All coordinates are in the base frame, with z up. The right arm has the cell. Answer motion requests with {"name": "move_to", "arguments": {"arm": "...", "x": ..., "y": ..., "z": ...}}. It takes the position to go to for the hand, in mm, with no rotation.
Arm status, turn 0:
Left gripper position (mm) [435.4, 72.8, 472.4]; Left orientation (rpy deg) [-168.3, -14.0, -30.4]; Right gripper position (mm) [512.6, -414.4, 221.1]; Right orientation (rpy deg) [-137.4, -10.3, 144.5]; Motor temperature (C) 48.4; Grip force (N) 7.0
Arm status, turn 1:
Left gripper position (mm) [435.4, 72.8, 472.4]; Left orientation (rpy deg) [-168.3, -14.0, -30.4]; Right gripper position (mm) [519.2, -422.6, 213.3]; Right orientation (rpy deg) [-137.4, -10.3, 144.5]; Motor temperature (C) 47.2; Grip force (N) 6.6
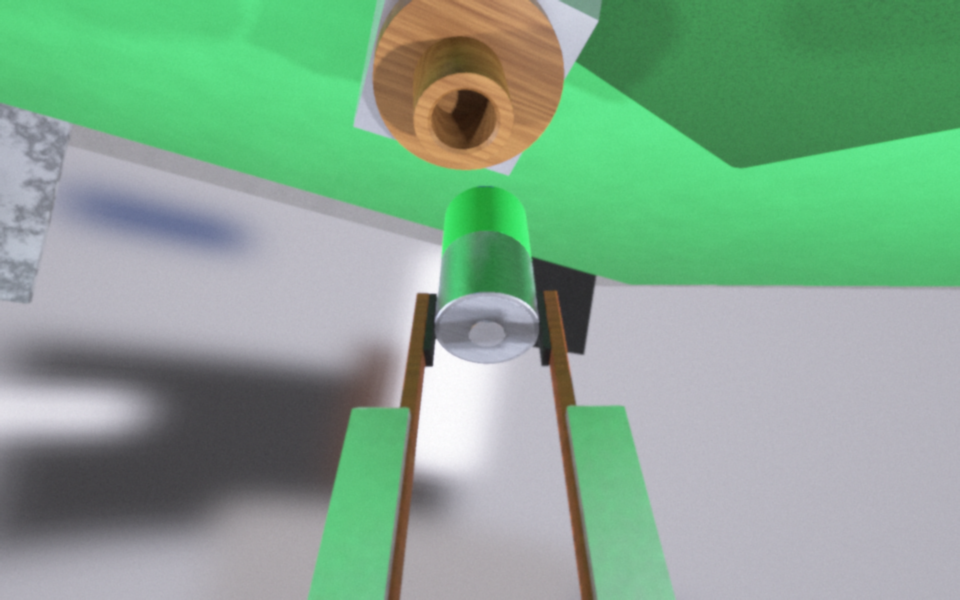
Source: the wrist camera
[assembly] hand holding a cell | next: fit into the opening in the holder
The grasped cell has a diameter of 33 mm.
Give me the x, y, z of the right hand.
[519.2, -422.6, 213.3]
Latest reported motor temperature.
47.2 C
